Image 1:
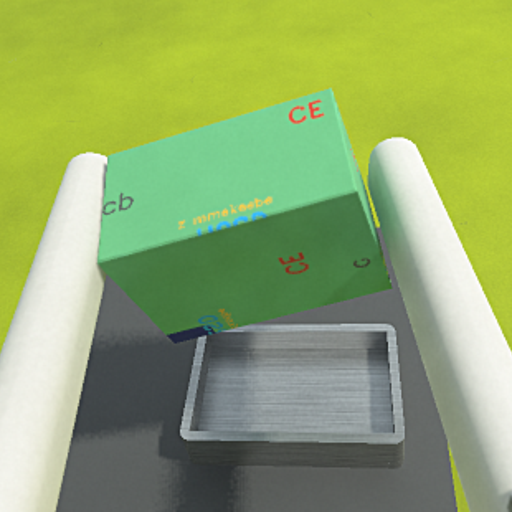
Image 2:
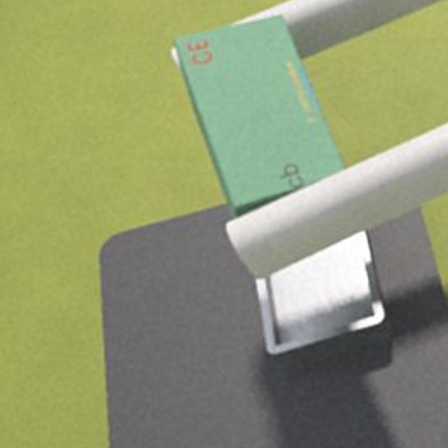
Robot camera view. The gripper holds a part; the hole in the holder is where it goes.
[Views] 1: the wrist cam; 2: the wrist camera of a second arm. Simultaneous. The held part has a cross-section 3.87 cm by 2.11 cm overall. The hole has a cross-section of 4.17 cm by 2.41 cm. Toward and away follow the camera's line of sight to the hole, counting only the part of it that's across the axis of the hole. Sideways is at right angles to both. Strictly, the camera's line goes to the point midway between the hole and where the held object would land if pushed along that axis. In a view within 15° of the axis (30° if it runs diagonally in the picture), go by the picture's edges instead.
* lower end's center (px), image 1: (274, 264)
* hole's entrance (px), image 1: (293, 378)
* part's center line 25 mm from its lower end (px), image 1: (226, 182)
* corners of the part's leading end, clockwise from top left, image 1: (175, 243), (366, 190), (392, 289), (175, 344)
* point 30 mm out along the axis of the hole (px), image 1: (279, 287)
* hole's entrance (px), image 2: (311, 259)
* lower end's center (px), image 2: (270, 171)
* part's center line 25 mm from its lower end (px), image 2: (260, 112)
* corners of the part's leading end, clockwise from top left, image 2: (193, 111), (290, 87), (348, 232), (249, 265)
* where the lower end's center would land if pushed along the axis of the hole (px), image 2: (317, 257)
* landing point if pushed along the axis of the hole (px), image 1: (293, 384)
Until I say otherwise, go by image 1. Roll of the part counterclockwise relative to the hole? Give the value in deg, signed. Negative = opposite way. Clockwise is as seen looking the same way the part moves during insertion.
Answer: 8
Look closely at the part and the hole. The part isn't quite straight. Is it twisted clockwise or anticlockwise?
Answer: anticlockwise
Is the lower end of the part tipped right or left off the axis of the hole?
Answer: right
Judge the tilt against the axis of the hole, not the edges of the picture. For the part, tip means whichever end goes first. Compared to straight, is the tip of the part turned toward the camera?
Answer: No
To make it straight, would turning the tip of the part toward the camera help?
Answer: Yes
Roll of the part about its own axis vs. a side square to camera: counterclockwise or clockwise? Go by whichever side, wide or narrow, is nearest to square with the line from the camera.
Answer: clockwise
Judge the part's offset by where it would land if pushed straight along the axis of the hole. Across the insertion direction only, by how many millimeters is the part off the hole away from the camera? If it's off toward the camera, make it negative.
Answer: -1.5 mm
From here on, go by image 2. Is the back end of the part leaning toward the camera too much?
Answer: Yes
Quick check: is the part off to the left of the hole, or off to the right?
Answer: It's off to the right.
